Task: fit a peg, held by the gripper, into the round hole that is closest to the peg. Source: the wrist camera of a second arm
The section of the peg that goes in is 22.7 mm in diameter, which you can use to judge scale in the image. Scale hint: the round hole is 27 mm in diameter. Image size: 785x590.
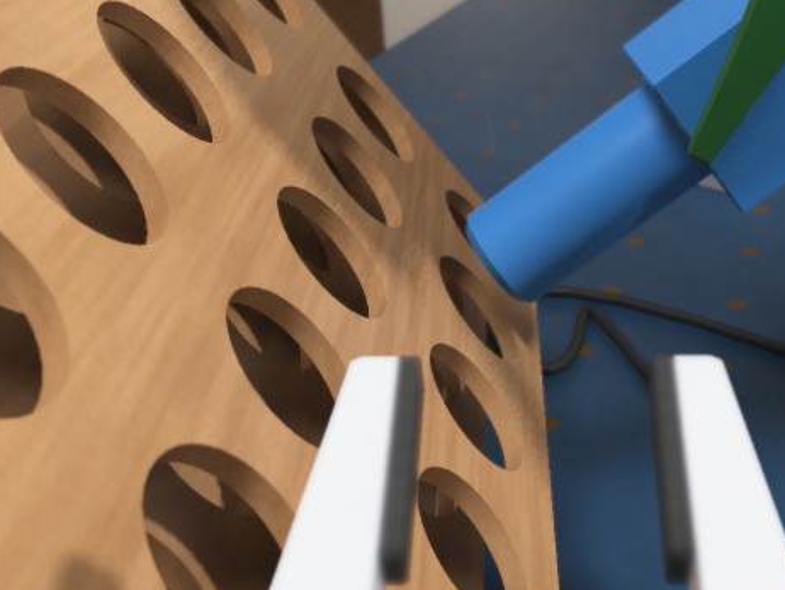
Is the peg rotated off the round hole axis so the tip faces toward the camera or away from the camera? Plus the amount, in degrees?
toward, 4 degrees
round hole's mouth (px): (479, 308)
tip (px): (494, 264)
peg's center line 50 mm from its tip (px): (690, 120)
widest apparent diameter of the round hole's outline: 127 px
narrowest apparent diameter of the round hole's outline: 37 px
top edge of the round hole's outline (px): (442, 256)
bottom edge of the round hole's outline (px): (515, 359)
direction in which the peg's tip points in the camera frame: [-0.80, 0.58, 0.17]

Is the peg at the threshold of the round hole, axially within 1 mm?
no
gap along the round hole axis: 8.5 mm
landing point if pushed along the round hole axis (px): (462, 286)
